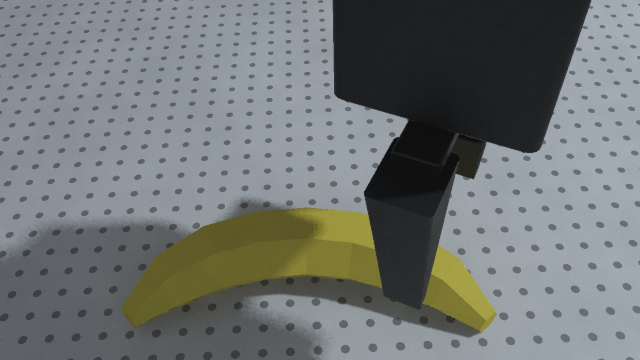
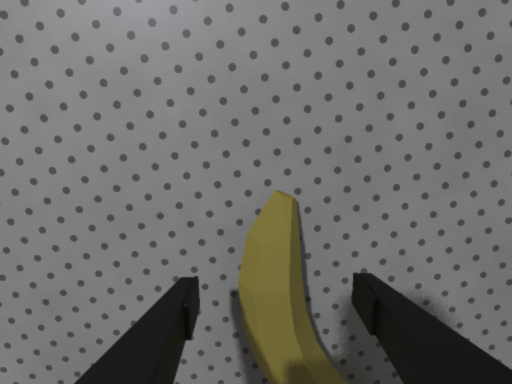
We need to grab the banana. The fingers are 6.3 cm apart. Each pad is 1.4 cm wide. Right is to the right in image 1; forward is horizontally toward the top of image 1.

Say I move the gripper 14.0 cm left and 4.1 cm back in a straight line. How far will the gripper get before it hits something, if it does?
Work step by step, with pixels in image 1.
Path of the gripper's tip: (434, 227) to (63, 323)
Height above the table: 4.5 cm to 4.5 cm
Nothing is in the way.
Answer: All the way
